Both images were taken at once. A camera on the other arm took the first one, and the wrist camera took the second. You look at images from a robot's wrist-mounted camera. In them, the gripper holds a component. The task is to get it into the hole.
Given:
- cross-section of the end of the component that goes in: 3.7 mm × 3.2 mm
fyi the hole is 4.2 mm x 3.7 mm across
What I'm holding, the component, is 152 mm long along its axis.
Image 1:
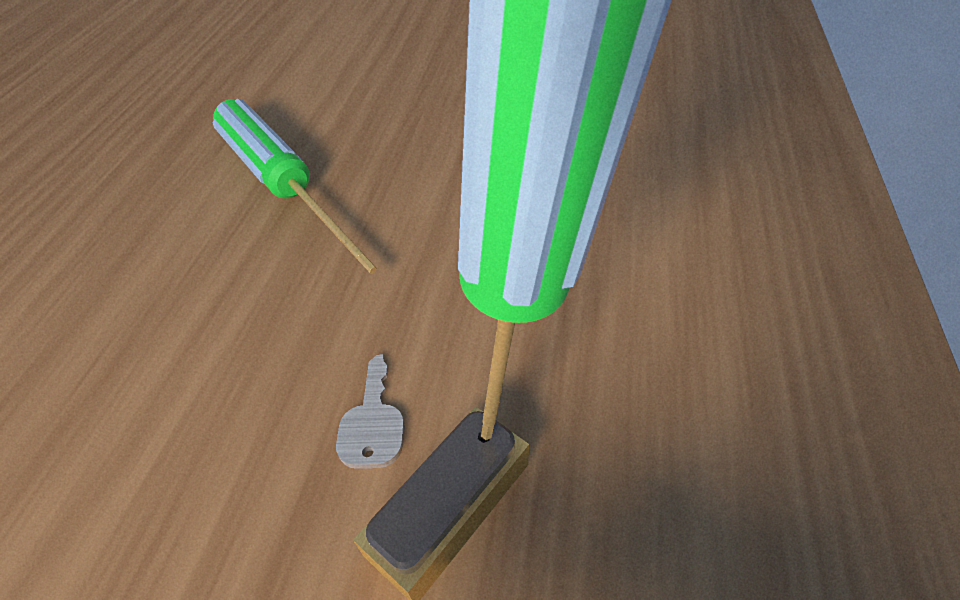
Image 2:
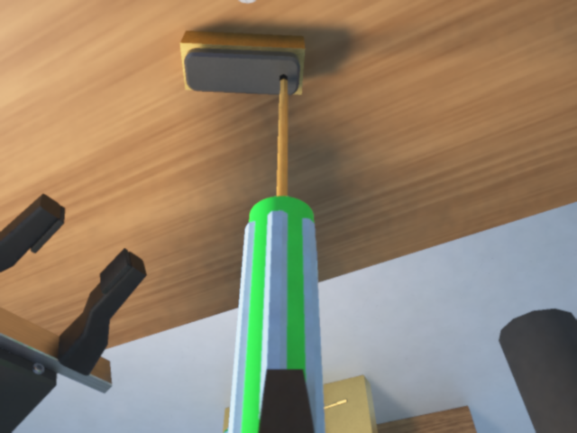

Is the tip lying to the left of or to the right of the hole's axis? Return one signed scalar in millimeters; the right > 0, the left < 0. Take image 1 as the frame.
+0.8

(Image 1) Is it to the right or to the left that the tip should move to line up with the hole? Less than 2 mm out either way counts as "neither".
neither

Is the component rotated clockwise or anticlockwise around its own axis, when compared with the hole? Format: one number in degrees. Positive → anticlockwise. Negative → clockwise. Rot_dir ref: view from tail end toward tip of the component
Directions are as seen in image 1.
+1.0

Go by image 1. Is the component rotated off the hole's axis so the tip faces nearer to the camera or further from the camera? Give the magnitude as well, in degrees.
further, 5.5°

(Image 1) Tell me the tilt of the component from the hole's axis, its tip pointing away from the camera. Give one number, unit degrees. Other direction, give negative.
+5.5

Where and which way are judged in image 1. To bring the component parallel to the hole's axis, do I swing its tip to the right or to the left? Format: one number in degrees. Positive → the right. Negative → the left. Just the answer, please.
+5.5
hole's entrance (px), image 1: (484, 436)
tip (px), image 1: (486, 434)
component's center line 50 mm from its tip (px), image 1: (501, 351)
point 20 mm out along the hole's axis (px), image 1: (481, 403)
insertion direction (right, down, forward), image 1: [0.04, 0.64, 0.76]
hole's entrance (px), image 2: (283, 78)
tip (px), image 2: (283, 82)
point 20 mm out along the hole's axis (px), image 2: (283, 99)
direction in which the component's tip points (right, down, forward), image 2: [0.00, -0.76, 0.65]
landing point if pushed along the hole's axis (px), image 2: (283, 80)
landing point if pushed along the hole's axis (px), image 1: (486, 437)

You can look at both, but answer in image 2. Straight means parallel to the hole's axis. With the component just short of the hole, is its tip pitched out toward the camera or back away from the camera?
Out toward the camera

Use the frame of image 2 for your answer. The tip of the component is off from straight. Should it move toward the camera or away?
away
